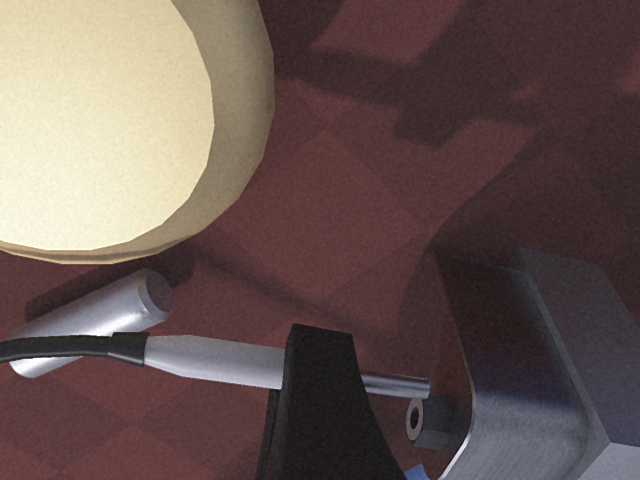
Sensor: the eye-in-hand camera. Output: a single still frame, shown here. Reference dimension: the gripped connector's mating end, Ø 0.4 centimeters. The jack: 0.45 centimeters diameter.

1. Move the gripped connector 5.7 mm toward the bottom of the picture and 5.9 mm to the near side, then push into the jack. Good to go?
Not yet. That move goes the wrong way. Shift the gripped connector 5.7 mm toward the bottom of the picture and 5.9 mm to the far side. Then slide it straight in.

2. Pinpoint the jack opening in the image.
(414, 417)

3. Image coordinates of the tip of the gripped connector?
(428, 389)

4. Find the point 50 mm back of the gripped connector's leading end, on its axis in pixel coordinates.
(163, 352)

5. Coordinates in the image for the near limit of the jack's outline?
(418, 418)

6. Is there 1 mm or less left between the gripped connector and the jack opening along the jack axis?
yes

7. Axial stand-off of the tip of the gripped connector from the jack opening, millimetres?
0.2 mm

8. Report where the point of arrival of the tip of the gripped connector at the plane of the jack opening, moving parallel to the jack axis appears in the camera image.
(429, 389)

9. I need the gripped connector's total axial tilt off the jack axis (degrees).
2°
